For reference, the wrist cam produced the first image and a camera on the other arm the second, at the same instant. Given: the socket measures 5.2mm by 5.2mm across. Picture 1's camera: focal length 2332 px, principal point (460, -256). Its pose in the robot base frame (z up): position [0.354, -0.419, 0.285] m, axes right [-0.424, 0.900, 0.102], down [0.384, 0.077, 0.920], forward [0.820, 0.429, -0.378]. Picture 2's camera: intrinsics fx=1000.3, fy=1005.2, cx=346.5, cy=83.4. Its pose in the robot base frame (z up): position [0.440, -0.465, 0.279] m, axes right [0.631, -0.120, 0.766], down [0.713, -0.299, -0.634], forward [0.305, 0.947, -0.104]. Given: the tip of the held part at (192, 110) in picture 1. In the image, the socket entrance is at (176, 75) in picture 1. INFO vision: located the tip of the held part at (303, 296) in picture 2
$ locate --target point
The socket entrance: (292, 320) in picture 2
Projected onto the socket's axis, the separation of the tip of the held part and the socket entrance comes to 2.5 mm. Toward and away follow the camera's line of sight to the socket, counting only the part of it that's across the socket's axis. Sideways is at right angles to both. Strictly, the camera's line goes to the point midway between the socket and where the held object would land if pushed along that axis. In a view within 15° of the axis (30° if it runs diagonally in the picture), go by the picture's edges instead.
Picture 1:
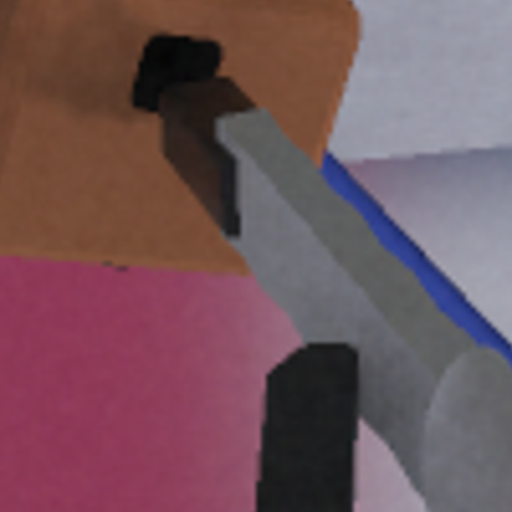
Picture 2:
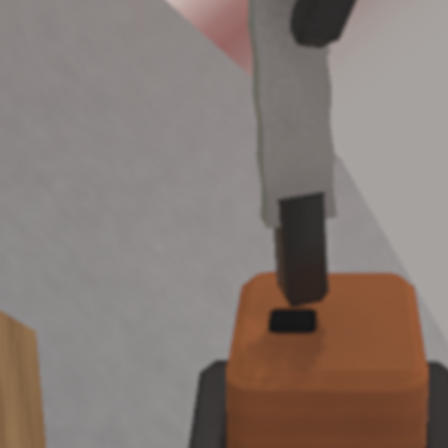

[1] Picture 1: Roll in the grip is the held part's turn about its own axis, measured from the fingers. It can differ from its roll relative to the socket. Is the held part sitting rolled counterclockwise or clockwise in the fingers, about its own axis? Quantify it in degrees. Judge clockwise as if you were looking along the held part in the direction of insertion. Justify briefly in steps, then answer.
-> Across its tip, its midline runs from (163, 115) to (221, 104)
Square in the fingers, that would run from (163, 116) to (221, 104)
So it's rolled about 1° clockwise
=> Clockwise, 1°
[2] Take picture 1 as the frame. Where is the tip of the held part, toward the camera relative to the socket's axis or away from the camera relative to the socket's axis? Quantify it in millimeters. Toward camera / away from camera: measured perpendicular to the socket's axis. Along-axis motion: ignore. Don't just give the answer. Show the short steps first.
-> Picture 1: tip at (192, 110), socket at (176, 75)
Picture 2: tip at (303, 296), socket at (292, 320)
Let g be the gap along the axis, d the offset away from picture 1's camera, and s the offset to the right in picture 1
s ≈ -0.4 mm
In picture 1 it looks 2.3 mm out along the axis: 0.51 g + 0.86 d = 2.3
In picture 2 it looks 2.4 mm out along the axis: 0.86 g + 0.35 d + 0.37 s = 2.4
Solving: g = 2.5 mm, d = 1.2 mm
=> Away, 1.2 mm
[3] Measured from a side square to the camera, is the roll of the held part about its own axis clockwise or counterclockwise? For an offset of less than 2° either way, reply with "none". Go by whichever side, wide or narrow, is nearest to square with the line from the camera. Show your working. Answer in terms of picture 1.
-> Across its tip, its midline runs from (163, 115) to (221, 104)
Square to the camera, that would run from (168, 130) to (216, 90)
So it's rolled about 33° clockwise
=> Clockwise
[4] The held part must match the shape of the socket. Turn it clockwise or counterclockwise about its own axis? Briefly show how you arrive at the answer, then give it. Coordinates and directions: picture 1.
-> Across its tip, its midline runs from (163, 115) to (221, 104)
Matched to the socket, that would run from (164, 107) to (220, 113)
So it's rolled about 17° counterclockwise
=> Clockwise
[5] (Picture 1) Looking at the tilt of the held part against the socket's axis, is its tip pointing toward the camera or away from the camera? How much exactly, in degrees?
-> Away, 1°
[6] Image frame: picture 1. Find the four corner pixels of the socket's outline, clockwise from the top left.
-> (148, 31), (227, 41), (204, 118), (125, 109)
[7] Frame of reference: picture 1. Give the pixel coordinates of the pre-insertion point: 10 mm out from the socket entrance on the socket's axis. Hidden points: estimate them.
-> (225, 149)
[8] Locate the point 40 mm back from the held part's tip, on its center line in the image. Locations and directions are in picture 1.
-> (477, 456)
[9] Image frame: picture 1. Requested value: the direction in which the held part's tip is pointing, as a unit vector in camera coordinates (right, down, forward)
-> [-0.42, -0.26, 0.87]
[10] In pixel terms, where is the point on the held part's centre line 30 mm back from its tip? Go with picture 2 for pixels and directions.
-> (287, 16)
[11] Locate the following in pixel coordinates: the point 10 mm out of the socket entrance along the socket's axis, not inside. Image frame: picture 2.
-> (292, 234)
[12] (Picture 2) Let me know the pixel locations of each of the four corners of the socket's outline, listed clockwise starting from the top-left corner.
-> (269, 307), (317, 308), (316, 334), (266, 333)
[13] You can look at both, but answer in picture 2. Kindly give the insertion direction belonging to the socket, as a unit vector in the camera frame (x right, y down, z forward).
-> [-0.01, 0.95, 0.30]
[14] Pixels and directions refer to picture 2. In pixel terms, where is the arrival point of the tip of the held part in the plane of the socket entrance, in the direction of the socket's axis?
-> (303, 317)
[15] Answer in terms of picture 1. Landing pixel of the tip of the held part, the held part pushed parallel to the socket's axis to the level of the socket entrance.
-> (180, 92)
